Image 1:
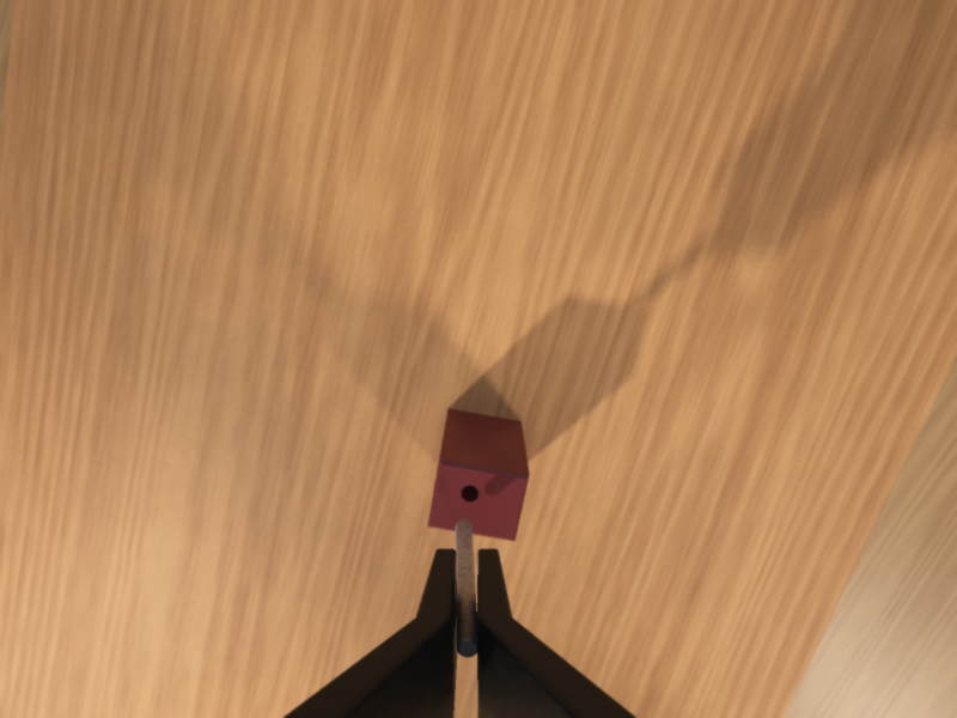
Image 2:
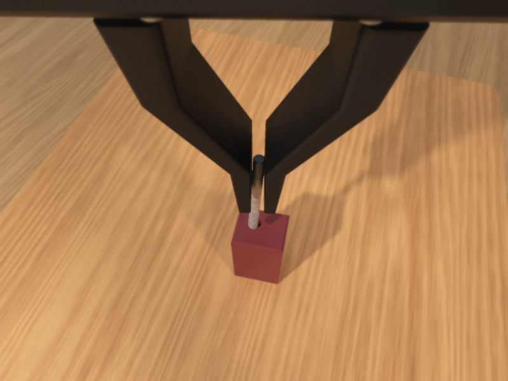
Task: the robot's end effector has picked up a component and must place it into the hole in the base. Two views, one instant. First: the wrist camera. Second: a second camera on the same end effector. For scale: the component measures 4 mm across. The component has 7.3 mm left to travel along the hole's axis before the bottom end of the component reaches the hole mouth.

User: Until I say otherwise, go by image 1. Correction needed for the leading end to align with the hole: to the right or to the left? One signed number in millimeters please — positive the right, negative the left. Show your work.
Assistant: Leading end at [463, 526], hole at [469, 493]
Gap along the axis ≈ 7.3 mm
Pushed straight in, it lands at [464, 512]
Its miss has a component of 4.4 px to the left
Scale that way ≈ 3.98 px/mm
Offset = 4.4 / 3.98 = 1.1 mm
Answer: 1.1

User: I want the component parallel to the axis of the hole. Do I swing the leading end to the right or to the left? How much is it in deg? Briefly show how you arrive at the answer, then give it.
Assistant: Leading end at [463, 526]
30 mm back along its center line: [466, 599]
If it were straight, that would be at [459, 600]
The difference has a component of 6.9 px to the right
At about 4.99 px/mm, that's 6.9 / 4.99 = 1.4 mm
Its rear end leans asin(1.4 / 30) = 3° that way, so its leading end points to the left
Answer: 3° right

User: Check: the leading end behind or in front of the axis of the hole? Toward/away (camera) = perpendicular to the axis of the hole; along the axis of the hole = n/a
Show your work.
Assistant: Image 1: leading end at [463, 526], hole at [469, 493]
Image 2: leading end at [253, 225], hole at [256, 222]
Let g be the gap along the axis, d the offset away from image 1's camera, and s the offset to the right in image 1
s ≈ -1.1 mm
In image 1 it looks 7.9 mm out along the axis: 0.44 g + 0.9 d + 0.01 s = 7.9
In image 2 it looks -1.0 mm out along the axis: 0.48 g - 0.88 d - 0.06 s = -1.0
Solving: g = 7.3 mm, d = 5.2 mm
Answer: behind

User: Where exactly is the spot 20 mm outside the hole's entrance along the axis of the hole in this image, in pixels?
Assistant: [468, 533]

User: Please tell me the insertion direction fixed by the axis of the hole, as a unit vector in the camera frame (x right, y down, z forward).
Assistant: [0.01, -0.26, 0.97]

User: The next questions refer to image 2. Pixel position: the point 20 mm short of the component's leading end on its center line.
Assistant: [255, 200]

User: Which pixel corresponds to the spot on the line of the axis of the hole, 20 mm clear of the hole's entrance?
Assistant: [256, 198]

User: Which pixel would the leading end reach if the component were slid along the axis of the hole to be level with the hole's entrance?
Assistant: [253, 233]

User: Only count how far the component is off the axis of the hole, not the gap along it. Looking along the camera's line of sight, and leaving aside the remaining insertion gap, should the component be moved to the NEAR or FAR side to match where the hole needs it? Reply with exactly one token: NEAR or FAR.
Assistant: FAR

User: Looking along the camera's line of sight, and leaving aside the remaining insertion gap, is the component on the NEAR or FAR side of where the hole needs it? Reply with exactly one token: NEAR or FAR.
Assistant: NEAR
